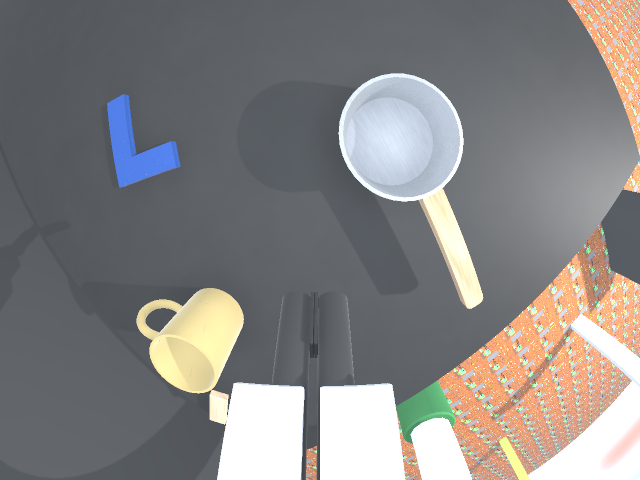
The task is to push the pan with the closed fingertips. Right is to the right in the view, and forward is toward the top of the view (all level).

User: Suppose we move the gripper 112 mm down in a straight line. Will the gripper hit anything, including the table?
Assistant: No.
